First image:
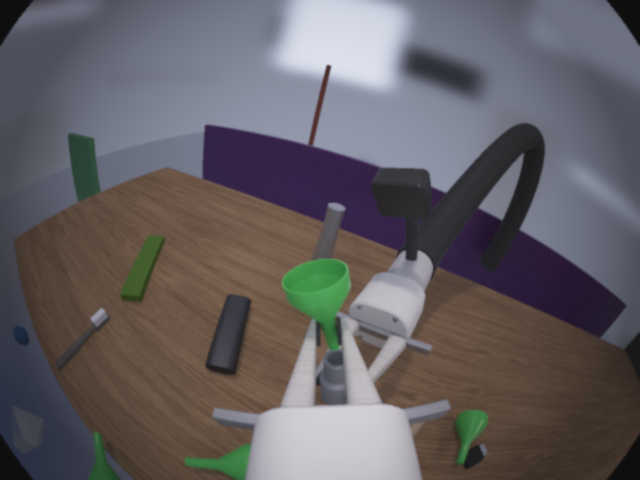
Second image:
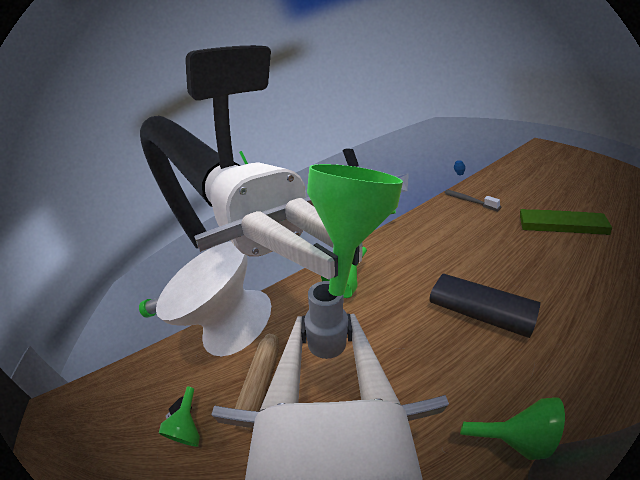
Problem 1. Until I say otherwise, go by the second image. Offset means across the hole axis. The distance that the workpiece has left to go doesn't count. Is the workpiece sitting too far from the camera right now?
No
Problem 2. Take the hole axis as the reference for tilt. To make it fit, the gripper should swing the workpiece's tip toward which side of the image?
Right
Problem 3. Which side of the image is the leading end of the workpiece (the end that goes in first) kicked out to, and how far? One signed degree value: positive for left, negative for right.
8°
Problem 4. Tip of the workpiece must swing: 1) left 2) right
2
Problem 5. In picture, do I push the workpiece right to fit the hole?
No
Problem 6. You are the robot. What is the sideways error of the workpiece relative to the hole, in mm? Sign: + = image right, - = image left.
+6 mm
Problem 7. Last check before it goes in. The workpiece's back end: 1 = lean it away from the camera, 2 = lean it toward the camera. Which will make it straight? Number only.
2
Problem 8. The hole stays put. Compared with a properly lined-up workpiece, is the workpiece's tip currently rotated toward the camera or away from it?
The tip is rotated 6° toward the camera.
